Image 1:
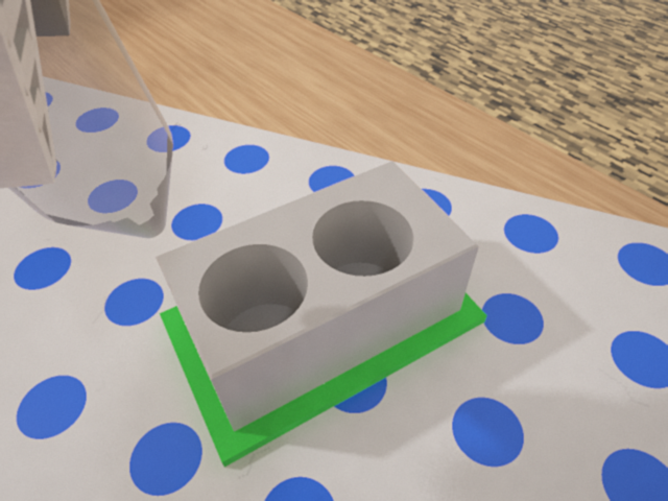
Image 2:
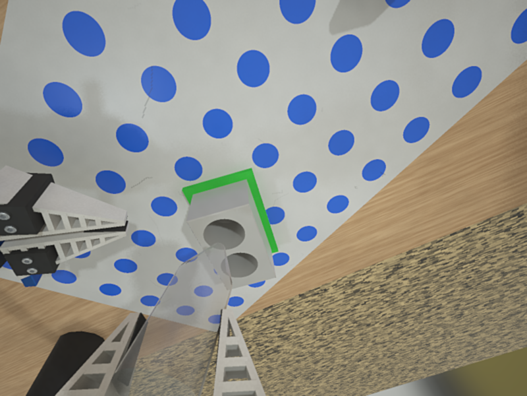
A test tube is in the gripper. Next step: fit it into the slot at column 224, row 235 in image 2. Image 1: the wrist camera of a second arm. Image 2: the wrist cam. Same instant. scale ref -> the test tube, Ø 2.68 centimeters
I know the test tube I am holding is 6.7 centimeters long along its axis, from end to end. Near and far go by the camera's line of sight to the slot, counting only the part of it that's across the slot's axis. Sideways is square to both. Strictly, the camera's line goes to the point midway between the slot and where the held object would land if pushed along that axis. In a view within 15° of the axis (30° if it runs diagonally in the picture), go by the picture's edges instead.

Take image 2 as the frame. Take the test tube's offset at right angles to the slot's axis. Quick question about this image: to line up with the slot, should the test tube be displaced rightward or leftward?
It should be displaced rightward.

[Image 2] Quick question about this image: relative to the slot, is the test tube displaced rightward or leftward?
It's displaced leftward.

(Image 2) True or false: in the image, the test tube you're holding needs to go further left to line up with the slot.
False

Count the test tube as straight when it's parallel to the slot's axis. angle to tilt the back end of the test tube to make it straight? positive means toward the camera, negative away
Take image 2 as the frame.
-5°

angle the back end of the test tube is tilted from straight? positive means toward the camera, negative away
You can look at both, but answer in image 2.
+5°

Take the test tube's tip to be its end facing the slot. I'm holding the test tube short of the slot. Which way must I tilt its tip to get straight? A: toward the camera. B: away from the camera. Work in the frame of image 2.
A

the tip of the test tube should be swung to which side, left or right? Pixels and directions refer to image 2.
left

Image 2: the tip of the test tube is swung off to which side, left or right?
right

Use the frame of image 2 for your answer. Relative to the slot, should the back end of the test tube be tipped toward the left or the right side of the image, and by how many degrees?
Toward the right side, 14 degrees

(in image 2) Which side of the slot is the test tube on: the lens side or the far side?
the lens side
